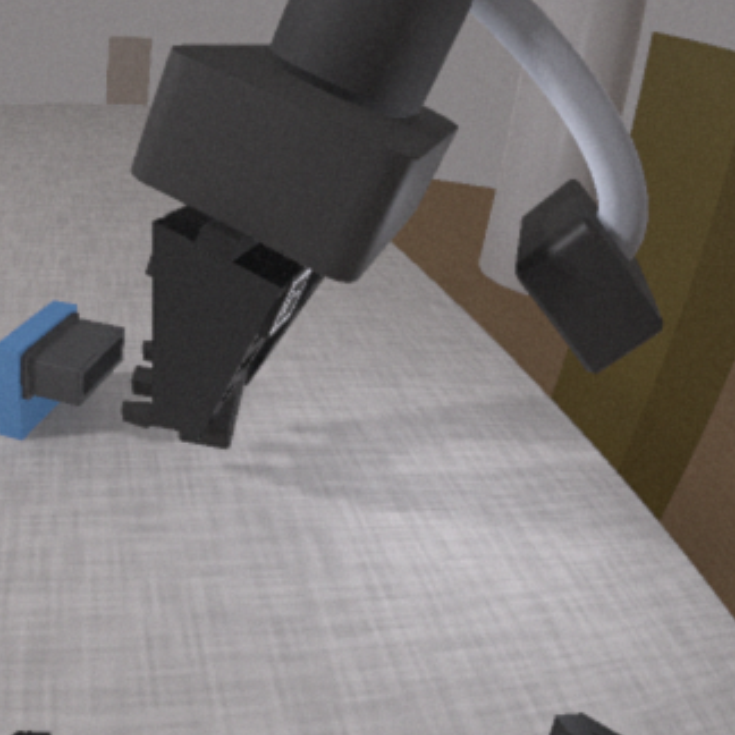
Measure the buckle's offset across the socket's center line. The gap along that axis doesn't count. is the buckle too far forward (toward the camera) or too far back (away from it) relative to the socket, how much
too far forward, 16.5 mm
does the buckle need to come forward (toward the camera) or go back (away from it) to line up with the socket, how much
back, 16.5 mm
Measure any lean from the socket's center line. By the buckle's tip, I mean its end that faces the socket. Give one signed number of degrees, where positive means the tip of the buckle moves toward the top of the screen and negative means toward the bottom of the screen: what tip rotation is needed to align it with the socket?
3
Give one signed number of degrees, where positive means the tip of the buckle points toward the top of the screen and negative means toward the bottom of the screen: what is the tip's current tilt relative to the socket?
-3
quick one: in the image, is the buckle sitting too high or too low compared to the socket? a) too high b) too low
b
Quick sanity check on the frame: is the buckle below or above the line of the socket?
Below
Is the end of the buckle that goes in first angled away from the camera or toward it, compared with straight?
toward
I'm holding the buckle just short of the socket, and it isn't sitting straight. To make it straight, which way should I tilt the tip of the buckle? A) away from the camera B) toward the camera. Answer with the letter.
A
